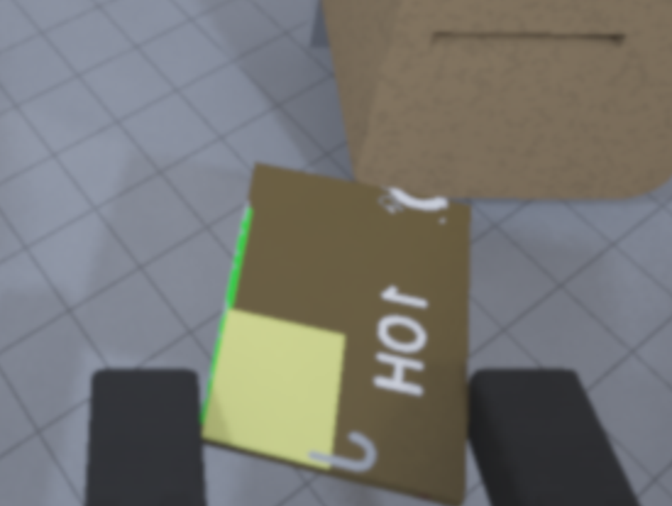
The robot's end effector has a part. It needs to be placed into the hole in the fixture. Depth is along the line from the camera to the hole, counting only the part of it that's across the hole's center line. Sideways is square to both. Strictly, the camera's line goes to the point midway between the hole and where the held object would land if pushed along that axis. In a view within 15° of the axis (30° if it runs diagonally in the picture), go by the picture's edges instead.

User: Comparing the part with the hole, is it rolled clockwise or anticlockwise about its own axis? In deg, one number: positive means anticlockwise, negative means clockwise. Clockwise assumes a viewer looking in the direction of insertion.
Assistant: 1.0
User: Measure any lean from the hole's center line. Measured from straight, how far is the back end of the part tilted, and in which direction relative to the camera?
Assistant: 5.4°, toward the camera
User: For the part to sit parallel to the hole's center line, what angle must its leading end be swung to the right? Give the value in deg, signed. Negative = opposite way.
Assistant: -13.0
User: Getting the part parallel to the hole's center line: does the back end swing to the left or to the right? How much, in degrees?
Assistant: right, 13.0°
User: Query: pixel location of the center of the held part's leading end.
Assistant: [359, 187]
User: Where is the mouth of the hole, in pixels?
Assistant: [527, 40]
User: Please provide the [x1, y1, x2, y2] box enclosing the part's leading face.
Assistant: [253, 160, 471, 214]
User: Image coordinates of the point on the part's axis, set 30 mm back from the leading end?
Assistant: [329, 450]
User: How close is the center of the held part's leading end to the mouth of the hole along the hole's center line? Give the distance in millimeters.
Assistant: 21 mm
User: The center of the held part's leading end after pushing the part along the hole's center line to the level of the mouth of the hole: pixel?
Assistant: [334, 48]
